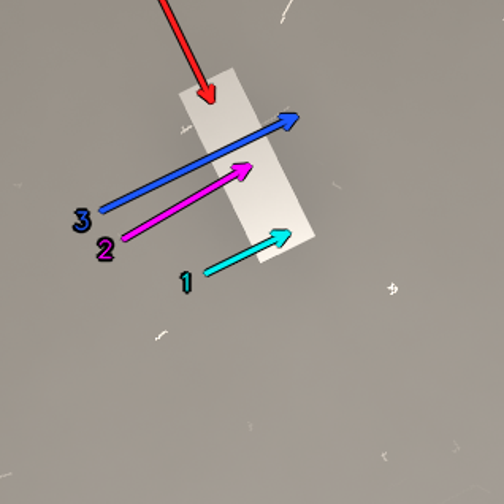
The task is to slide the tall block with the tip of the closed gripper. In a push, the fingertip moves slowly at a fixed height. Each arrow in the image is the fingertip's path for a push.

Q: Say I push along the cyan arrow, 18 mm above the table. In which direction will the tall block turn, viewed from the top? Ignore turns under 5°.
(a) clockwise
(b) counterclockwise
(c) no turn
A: b

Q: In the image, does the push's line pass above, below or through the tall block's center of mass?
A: Below it

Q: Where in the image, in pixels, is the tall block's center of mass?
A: (247, 168)

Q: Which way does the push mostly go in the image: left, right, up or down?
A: right

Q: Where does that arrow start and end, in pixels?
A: From (206, 273) to (287, 233)
